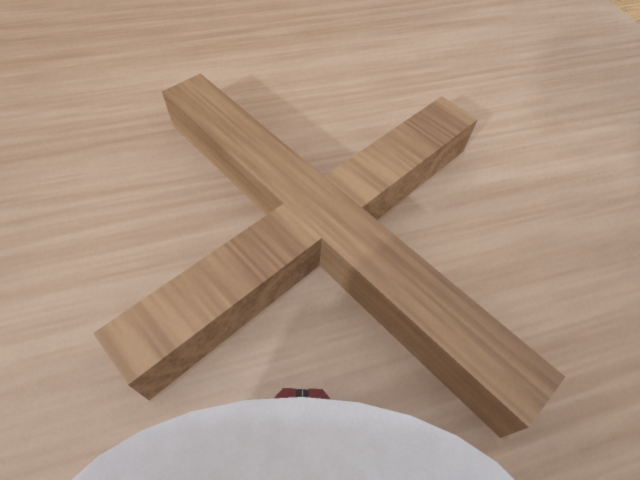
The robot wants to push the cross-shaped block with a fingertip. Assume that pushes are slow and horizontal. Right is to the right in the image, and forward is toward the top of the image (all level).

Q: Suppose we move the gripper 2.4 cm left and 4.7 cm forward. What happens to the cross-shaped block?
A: It slides, and turns clockwise by about 20° (seen from above).

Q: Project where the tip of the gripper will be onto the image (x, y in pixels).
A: [230, 245]

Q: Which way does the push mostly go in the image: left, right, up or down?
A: up

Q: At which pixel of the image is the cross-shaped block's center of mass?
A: [321, 220]
